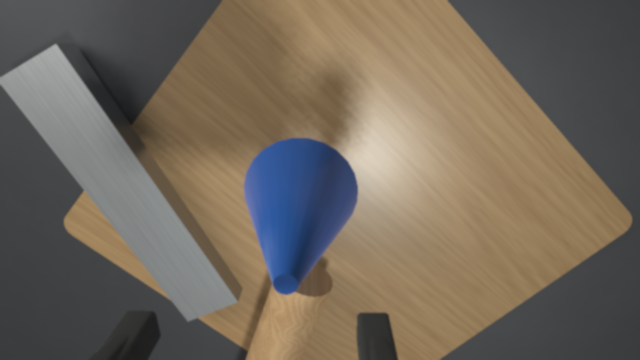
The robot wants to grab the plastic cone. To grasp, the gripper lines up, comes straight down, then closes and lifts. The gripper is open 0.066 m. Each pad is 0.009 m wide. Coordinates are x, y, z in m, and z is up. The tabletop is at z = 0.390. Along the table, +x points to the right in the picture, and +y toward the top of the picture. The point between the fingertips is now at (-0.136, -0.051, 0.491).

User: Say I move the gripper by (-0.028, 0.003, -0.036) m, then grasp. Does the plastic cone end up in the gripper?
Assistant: No

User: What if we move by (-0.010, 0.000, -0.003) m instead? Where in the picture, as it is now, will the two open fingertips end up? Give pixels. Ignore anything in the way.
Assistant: (134, 316) and (326, 318)

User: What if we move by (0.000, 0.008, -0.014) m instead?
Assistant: (172, 278) and (354, 279)

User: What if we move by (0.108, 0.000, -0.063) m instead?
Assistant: (431, 231) and (567, 231)

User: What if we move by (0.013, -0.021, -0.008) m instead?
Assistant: (211, 352) and (387, 354)
